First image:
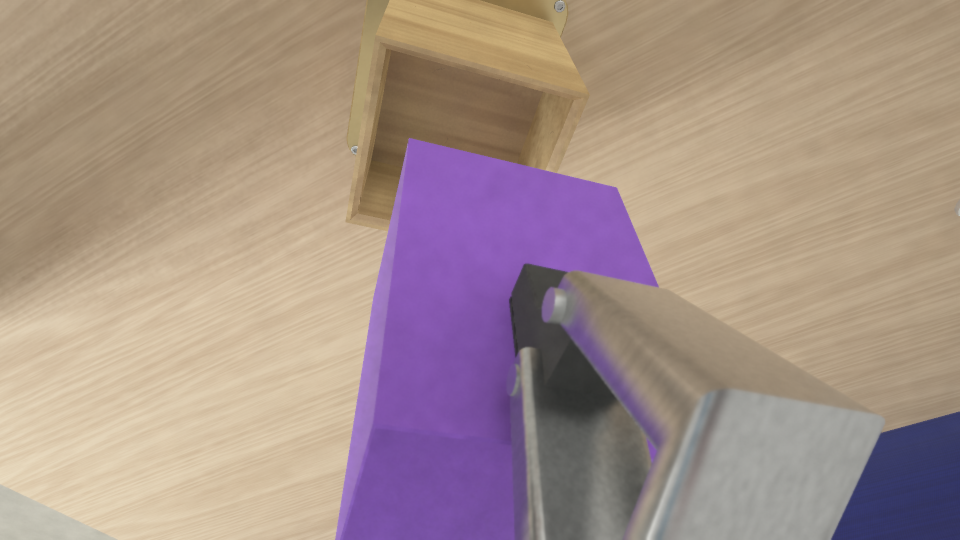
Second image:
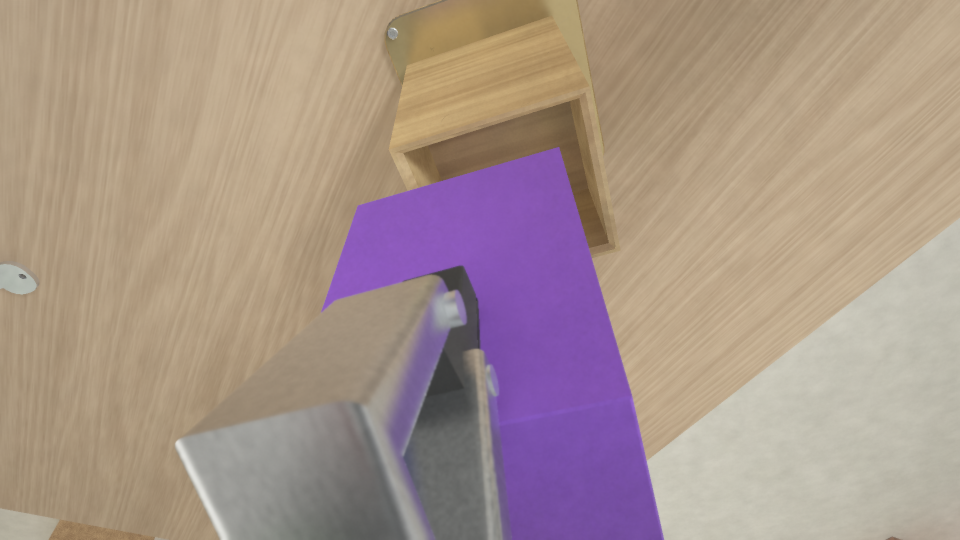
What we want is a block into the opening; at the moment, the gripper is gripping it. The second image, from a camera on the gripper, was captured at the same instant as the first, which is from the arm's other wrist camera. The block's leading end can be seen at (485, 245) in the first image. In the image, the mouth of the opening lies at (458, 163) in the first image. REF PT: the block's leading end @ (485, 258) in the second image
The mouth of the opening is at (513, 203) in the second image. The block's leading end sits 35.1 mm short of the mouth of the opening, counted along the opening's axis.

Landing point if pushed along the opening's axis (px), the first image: (481, 185)
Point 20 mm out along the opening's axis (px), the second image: (518, 236)

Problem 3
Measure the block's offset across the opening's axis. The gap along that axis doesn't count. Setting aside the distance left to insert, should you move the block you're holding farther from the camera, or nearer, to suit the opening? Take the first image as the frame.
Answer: Nearer

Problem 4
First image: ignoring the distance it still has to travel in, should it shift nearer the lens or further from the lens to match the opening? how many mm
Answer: nearer the lens, 8.9 mm
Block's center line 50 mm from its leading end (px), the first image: (496, 384)
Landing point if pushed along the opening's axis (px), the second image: (481, 197)
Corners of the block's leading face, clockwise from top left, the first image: (409, 137), (616, 186), (542, 325), (373, 296)

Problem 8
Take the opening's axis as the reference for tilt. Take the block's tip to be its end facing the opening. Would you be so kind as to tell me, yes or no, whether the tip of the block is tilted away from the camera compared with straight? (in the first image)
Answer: No

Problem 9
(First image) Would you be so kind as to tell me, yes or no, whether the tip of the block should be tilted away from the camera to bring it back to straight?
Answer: Yes
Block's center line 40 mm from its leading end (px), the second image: (488, 355)
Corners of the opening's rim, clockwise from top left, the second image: (402, 155), (580, 100), (610, 246), (460, 285)
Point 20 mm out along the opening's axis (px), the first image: (458, 194)
